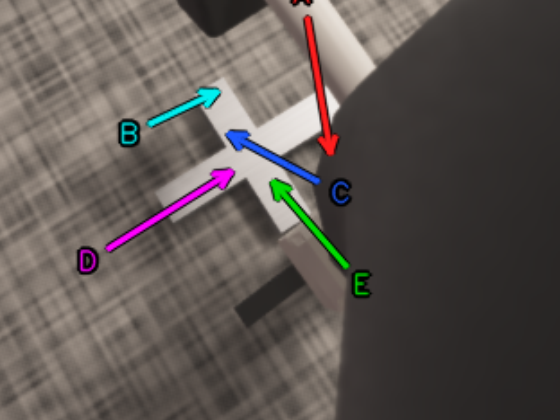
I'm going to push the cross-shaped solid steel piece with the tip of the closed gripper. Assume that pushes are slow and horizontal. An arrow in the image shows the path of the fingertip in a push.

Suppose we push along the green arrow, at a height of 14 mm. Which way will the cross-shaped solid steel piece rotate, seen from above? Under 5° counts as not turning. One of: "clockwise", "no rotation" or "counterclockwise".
no rotation
